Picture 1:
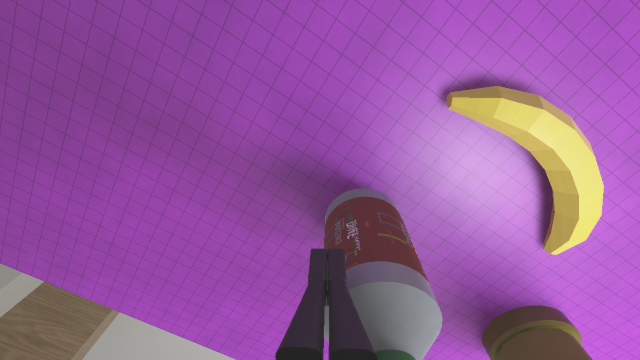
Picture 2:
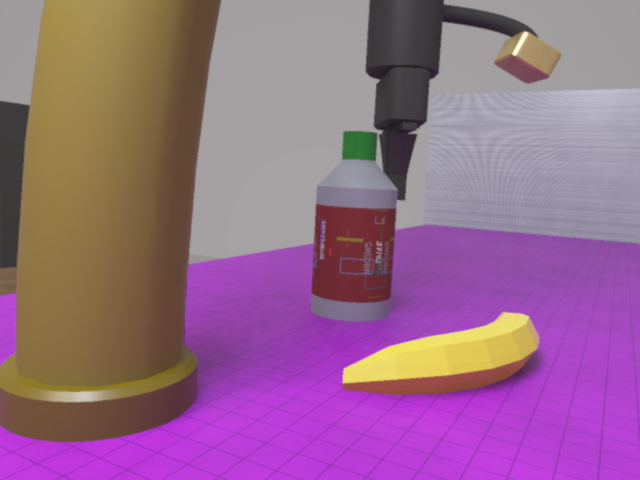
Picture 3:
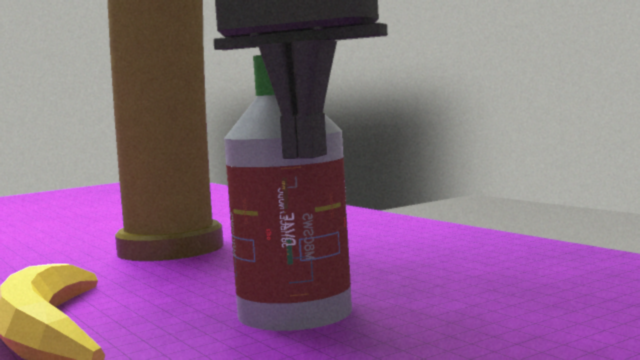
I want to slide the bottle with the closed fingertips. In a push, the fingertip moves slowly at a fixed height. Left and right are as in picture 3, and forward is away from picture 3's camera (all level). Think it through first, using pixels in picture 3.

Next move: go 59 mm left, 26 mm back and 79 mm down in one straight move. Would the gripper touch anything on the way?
Path of the gripper's tip: (305, 156) to (194, 329)
Height above the table: 95 mm to 16 mm
Nothing is in the way.
Answer: No.
